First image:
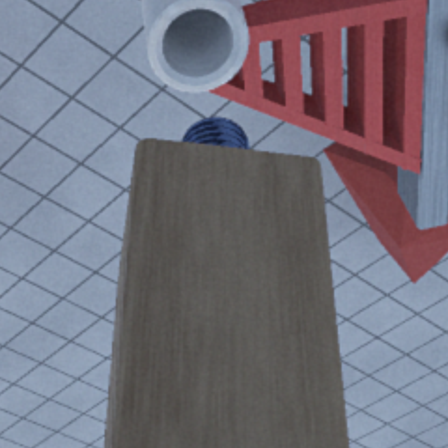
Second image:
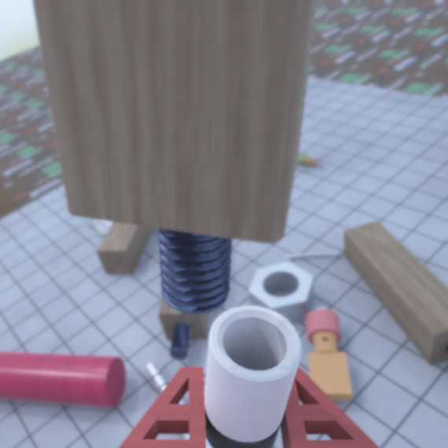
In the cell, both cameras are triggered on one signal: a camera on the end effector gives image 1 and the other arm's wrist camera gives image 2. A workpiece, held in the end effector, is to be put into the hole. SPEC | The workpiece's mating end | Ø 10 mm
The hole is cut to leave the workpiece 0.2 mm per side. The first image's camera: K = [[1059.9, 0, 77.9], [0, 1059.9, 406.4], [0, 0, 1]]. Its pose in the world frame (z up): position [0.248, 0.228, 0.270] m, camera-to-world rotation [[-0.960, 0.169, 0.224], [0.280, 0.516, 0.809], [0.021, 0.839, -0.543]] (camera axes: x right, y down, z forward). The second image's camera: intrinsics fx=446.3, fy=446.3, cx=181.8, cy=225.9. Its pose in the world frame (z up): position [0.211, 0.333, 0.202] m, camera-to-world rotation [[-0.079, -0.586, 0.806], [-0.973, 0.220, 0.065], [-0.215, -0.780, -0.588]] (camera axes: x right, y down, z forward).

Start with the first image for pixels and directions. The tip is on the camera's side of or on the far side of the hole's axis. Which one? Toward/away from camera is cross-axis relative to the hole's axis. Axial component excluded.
Far side
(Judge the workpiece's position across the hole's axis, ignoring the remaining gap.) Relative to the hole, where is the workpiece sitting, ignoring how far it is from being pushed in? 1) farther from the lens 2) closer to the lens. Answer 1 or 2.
1
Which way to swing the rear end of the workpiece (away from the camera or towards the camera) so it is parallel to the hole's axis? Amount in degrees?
1 deg towards
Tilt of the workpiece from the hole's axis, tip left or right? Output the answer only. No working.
Right
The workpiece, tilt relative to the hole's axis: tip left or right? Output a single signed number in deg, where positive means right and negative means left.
6
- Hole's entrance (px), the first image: (198, 46)
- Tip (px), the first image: (214, 145)
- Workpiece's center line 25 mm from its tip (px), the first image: (214, 254)
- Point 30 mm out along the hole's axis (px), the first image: (219, 154)
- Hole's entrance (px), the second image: (255, 339)
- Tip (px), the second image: (195, 292)
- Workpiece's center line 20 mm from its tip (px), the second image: (194, 166)
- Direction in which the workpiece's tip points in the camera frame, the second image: [0.02, 0.84, 0.54]
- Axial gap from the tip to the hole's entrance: 11.0 mm
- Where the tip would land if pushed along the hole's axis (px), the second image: (193, 339)
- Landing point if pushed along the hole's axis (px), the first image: (207, 107)
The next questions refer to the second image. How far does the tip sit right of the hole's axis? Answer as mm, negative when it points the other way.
-9.7
